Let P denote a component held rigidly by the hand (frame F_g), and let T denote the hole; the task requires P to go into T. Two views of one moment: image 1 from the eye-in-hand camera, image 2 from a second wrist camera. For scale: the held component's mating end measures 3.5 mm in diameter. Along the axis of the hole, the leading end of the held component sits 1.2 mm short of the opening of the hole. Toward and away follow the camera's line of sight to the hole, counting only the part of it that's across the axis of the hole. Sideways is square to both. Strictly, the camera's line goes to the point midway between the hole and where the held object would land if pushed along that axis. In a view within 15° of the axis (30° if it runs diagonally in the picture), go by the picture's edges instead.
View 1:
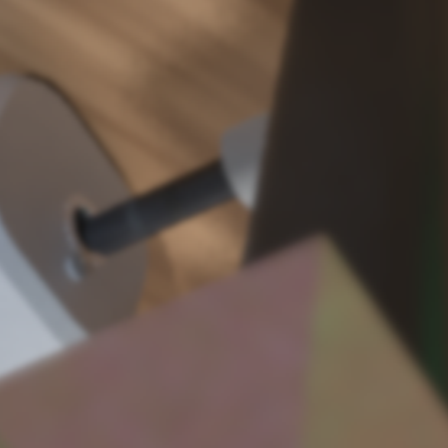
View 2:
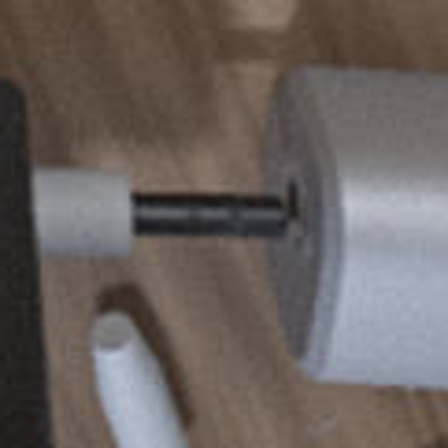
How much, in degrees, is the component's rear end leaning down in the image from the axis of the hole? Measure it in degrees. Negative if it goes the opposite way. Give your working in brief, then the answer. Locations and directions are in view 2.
Tip at [284, 216]
20 mm back along its center line: [57, 212]
If it were straight, that would be at [57, 203]
The difference has a component of 8.9 px down in the image
At about 12.71 px/mm, that's 8.9 / 12.71 = 0.7 mm
Its rear end leans asin(0.7 / 20) = 2° that way, so its tip points up in the image
Answer: 2

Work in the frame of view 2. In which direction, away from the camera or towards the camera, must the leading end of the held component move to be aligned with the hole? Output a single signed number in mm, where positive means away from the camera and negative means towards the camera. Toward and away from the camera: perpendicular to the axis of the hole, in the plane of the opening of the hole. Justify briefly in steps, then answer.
View 2: tip at [284, 216], hole at [293, 198]
View 1: tip at [93, 238], hole at [86, 229]
Let g be the gap along the axis, d the offset away from view 2's camera, and s the offset downward in view 2
s ≈ 1.5 mm
In view 2 it looks 0.8 mm out along the axis: 0.97 g + 0.25 d = 0.8
In view 1 it looks 0.9 mm across the axis (down is positive): -0.95 d - 0.3 s = 0.9
Solving: g = 1.2 mm, d = -1.4 mm
Answer: 1.4

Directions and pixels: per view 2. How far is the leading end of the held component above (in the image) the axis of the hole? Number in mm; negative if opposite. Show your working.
Tip at [284, 216], hole at [293, 198]
Gap along the axis ≈ 1.2 mm
Pushed straight in, it lands at [298, 217]
Its miss has a component of 18.8 px down in the image
Scale that way ≈ 12.64 px/mm
Offset = 18.8 / 12.64 = 1.5 mm
Answer: -1.5
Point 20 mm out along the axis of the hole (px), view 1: [302, 131]
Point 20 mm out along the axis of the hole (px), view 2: [69, 185]
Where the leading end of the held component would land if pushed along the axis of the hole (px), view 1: [81, 244]
